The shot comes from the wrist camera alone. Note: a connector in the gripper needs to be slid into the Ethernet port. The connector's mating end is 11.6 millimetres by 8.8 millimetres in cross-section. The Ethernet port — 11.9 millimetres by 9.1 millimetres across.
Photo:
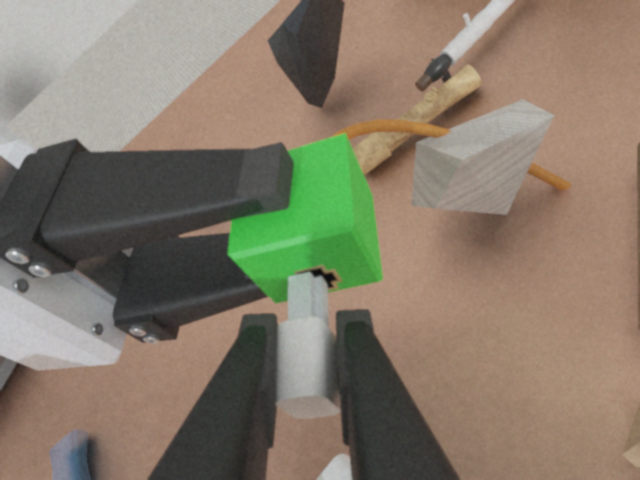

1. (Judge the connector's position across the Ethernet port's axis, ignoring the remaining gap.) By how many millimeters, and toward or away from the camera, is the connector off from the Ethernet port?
0.9 mm away from the camera.
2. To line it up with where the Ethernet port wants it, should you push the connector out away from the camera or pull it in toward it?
Pull in
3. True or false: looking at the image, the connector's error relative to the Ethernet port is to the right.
False
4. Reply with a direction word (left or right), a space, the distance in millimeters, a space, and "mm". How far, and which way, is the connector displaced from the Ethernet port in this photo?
left 3.0 mm
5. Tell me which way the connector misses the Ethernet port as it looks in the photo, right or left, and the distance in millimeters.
Left, 3.0 millimeters
